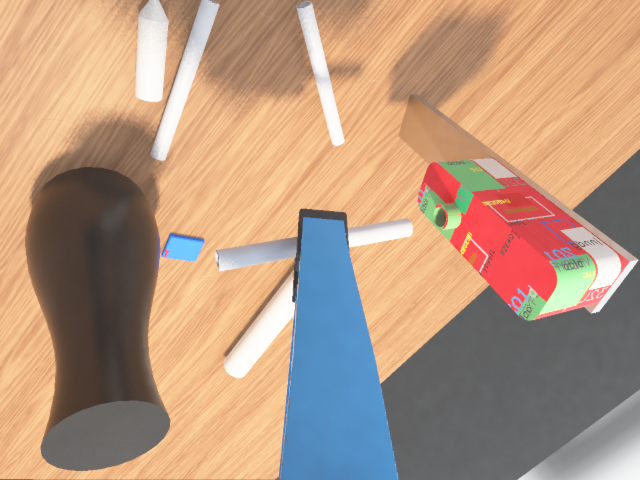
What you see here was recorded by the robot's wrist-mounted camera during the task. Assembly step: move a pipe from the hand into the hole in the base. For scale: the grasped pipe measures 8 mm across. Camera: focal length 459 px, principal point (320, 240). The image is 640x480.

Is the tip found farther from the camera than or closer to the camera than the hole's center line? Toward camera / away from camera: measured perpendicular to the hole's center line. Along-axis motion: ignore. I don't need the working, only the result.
closer
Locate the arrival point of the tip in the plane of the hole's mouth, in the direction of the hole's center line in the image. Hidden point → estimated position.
(444, 222)
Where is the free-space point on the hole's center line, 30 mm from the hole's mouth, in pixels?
(383, 224)
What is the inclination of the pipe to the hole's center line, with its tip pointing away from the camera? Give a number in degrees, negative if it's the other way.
-2
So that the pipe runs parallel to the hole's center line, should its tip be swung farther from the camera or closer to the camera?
farther
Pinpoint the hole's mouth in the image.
(439, 217)
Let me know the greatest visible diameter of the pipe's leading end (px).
18
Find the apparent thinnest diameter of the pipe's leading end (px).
10
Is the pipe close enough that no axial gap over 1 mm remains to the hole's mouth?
no
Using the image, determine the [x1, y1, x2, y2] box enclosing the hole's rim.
[433, 207, 445, 227]
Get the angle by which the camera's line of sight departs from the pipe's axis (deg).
58
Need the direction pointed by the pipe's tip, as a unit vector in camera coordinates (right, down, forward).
[0.92, -0.16, 0.36]
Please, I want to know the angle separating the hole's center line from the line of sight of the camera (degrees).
52
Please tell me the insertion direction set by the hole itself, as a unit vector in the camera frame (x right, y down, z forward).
[0.91, -0.12, 0.39]
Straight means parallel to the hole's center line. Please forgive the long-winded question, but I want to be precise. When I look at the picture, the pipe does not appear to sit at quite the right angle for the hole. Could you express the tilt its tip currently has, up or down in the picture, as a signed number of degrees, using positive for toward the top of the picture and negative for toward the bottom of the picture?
+2°
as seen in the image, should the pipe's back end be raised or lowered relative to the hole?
it should be raised.
